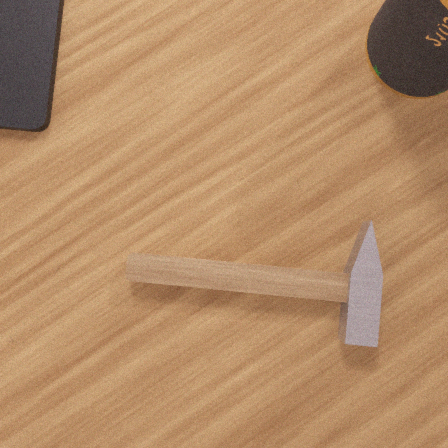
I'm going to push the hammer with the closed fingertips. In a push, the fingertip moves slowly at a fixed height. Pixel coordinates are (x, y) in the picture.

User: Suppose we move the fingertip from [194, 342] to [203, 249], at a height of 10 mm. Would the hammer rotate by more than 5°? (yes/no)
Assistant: yes
